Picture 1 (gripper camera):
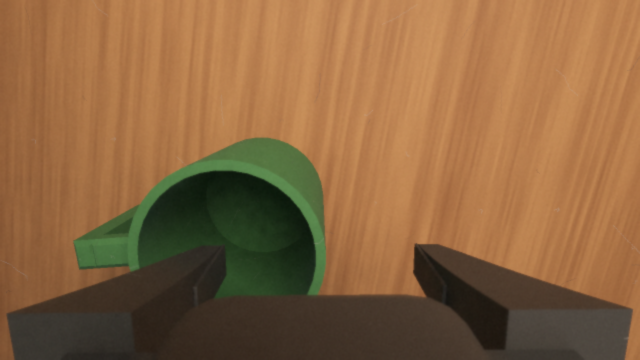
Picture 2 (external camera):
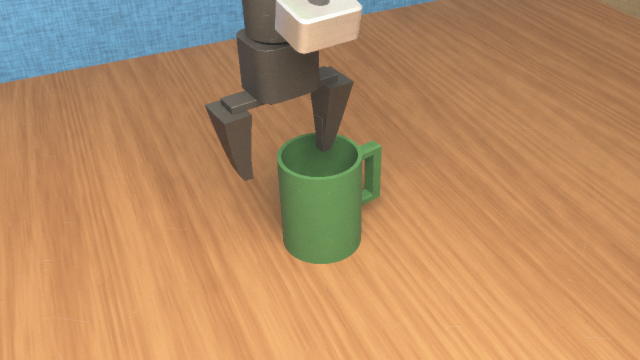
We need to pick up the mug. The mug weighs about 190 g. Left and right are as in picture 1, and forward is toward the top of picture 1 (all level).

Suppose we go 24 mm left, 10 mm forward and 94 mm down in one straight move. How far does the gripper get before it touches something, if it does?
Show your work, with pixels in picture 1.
Path of the gripper's tip: [319, 258] to [278, 178]
Height above the table: 95 mm to 1 mm
After 43 mm, a finger hits the mug at [147, 212].
Answer: About 43 mm
